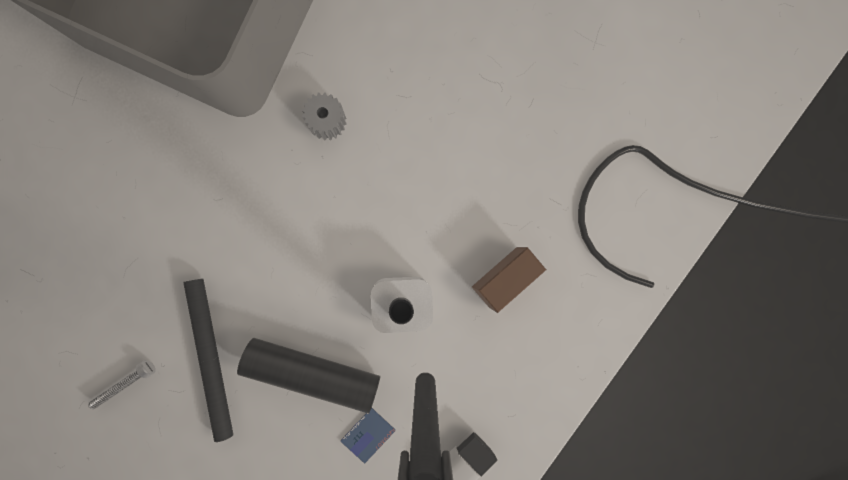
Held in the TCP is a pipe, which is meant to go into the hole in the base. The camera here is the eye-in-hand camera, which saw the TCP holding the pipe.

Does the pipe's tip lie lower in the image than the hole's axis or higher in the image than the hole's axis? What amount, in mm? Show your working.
Tip at (425,382), hole at (401,312)
Gap along the axis ≈ 9.6 mm
Pushed straight in, it lands at (424,377)
Its miss has a component of 65.7 px toward the bottom of the picture
Scale that way ≈ 1.59 px/mm
Offset = 65.7 / 1.59 = 41.3 mm
Final answer: lower, 41.3 mm
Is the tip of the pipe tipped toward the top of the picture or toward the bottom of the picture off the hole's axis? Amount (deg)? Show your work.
Tip at (425,382)
50 mm back along its center line: (425,416)
If it were straight, that would be at (433,416)
The difference has a component of 0.3 px toward the top of the picture
At about 2.07 px/mm, that's 0.3 / 2.07 = 0.1 mm
Its back end leans asin(0.1 / 50) = 0° that way
Final answer: 0°
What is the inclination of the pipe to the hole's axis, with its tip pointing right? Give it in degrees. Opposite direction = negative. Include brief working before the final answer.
Tip at (425,382)
50 mm back along its center line: (425,416)
If it were straight, that would be at (433,416)
The difference has a component of 7.6 px left
At about 2.07 px/mm, that's 7.6 / 2.07 = 3.7 mm
Its back end leans asin(3.7 / 50) = 4° that way, so its tip points right
Final answer: 4
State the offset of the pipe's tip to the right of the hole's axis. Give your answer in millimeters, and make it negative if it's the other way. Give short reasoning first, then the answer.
Tip at (425,382), hole at (401,312)
Gap along the axis ≈ 9.6 mm
Pushed straight in, it lands at (424,377)
Its miss has a component of 22.9 px right
Scale that way ≈ 1.59 px/mm
Offset = 22.9 / 1.59 = 14.4 mm
Final answer: 14.4
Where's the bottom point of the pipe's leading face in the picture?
(425,392)
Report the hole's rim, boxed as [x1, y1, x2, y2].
[390, 301, 411, 322]
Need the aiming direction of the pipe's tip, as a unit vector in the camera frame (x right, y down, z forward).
[0.00, 0.00, 1.00]
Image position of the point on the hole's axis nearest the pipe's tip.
(401,314)
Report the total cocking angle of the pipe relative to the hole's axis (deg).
4°
